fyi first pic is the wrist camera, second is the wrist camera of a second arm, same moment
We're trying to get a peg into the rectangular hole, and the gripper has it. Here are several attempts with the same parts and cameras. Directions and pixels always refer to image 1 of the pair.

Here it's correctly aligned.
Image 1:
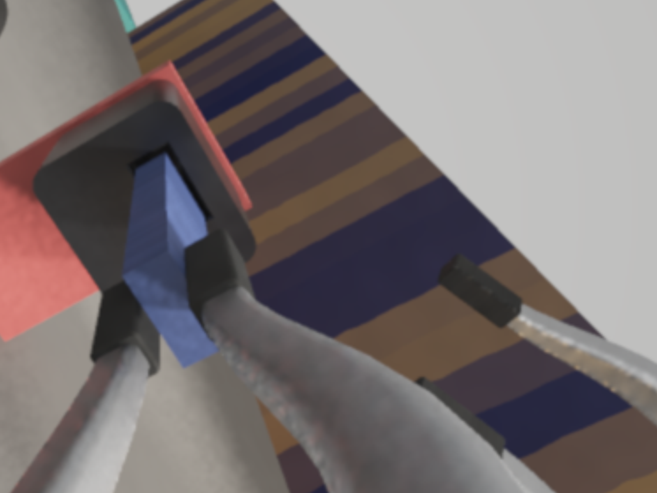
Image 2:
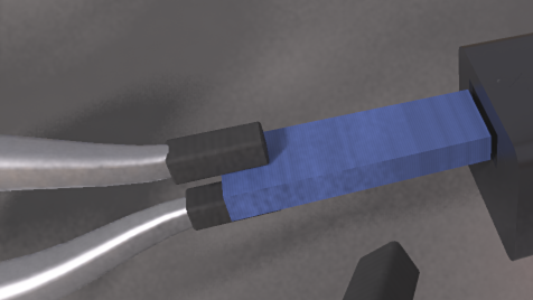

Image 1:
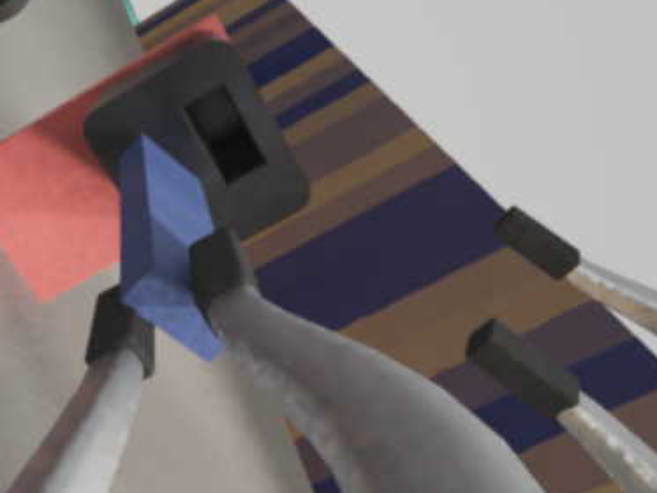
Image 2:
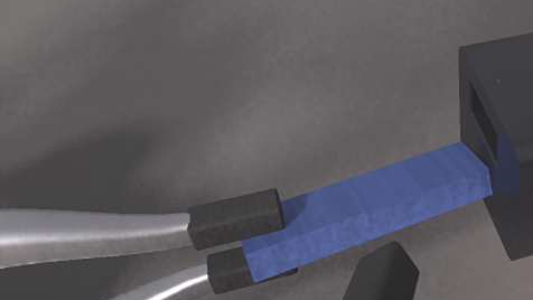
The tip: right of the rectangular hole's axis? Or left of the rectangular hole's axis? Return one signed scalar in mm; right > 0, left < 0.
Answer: -16

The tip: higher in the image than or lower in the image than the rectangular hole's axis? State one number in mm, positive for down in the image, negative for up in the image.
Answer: 8

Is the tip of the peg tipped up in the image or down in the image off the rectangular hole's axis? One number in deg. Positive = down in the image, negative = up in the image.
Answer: -6

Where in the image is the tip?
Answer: (160, 169)

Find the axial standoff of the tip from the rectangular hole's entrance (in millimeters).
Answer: 1 mm

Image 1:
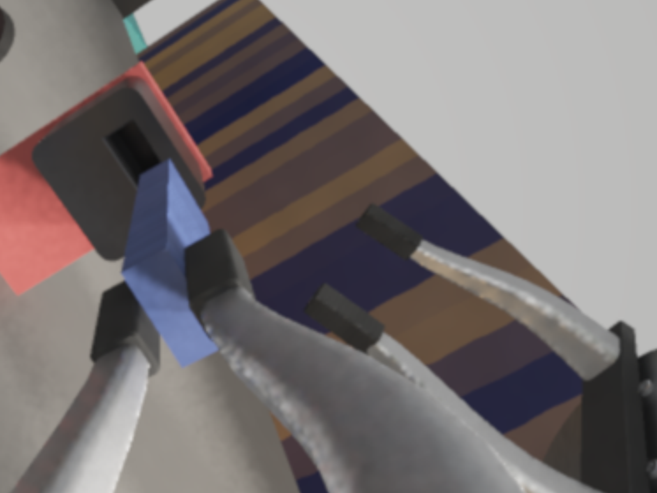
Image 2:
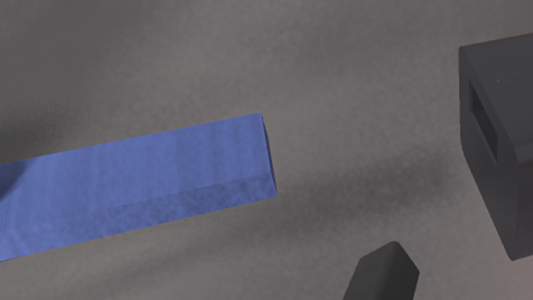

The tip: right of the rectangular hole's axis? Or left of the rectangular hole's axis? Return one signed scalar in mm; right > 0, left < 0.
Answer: 12

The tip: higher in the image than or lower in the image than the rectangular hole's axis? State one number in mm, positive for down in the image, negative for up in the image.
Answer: -1

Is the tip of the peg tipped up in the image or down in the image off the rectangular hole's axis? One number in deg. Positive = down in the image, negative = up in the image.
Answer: 0

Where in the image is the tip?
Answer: (174, 199)

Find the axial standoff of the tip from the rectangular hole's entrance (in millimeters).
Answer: 53 mm

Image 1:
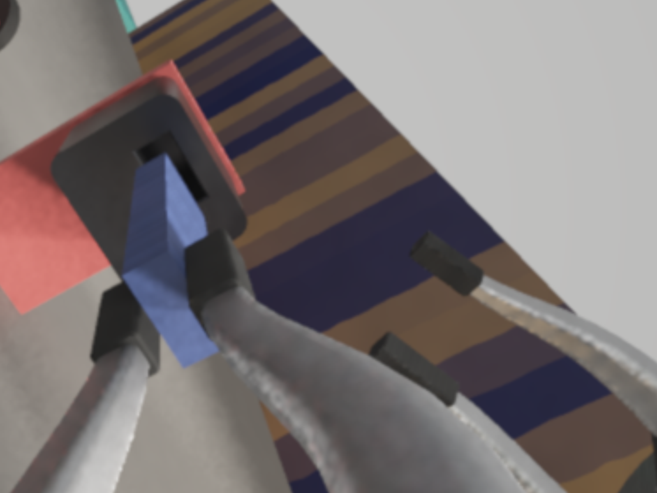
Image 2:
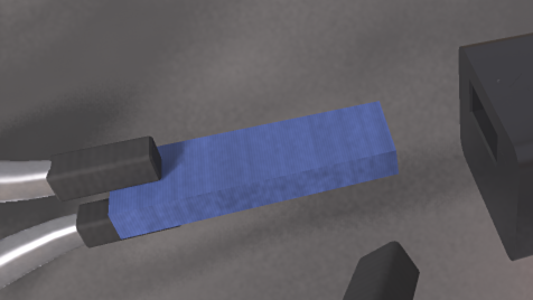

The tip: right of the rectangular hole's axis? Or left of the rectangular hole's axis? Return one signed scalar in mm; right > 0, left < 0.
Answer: -1

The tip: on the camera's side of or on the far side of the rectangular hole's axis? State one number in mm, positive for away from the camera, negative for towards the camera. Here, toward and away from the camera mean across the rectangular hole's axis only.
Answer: -2

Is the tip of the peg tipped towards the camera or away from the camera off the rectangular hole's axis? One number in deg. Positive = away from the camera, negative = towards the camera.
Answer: 0

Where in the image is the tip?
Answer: (170, 193)

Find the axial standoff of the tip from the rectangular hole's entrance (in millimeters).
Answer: 25 mm

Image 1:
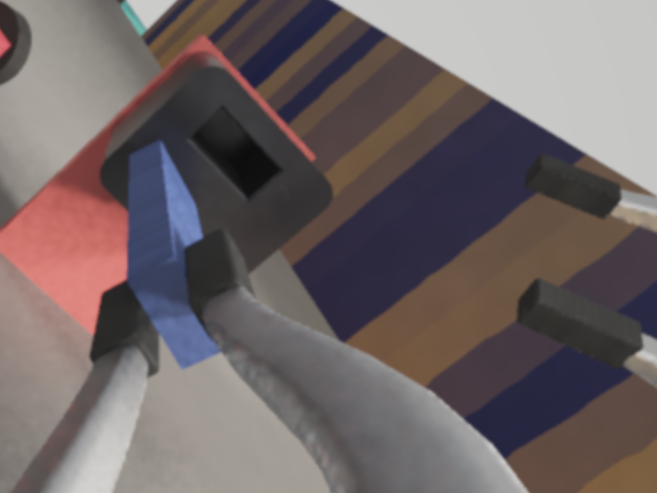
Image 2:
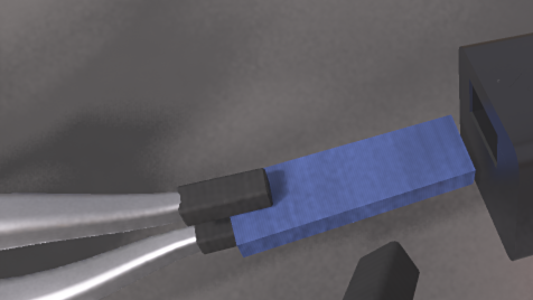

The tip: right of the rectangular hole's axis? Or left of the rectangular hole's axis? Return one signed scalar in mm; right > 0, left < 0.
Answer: -19

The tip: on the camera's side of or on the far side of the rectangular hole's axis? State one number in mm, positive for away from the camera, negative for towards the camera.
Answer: 1

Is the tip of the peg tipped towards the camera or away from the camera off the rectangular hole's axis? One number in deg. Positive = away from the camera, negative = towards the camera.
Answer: -4

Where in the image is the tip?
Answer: (163, 180)

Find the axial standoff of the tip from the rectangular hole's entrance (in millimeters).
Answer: 3 mm

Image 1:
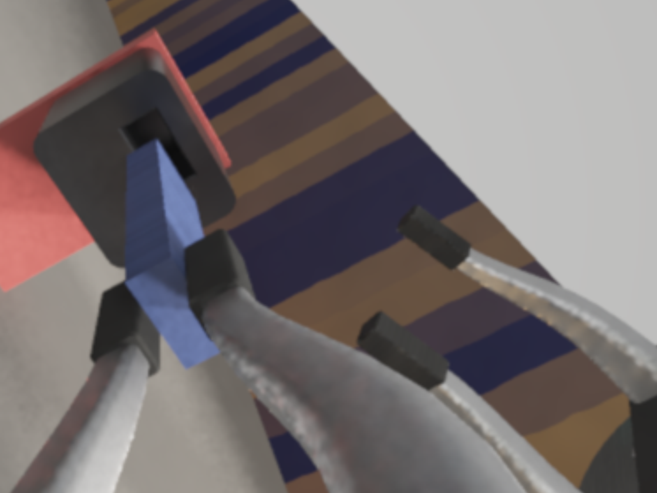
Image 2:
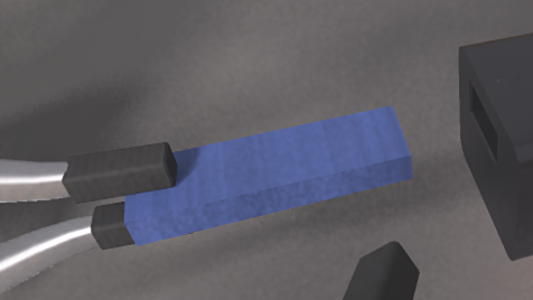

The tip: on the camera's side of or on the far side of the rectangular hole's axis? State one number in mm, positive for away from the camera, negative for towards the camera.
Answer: 0

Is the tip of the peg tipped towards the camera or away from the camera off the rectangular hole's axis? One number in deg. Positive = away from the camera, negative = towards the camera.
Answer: 0

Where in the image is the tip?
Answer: (161, 178)

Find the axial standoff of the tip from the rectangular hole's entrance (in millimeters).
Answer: 22 mm
